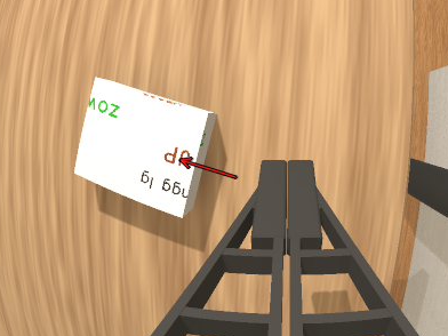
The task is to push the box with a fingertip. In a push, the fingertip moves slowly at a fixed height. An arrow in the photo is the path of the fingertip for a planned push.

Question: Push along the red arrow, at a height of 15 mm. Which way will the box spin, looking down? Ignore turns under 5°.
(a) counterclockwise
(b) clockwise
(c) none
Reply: c

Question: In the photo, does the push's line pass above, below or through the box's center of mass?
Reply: Through it

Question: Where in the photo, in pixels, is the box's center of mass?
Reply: [142, 144]

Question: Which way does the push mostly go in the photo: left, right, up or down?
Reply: left
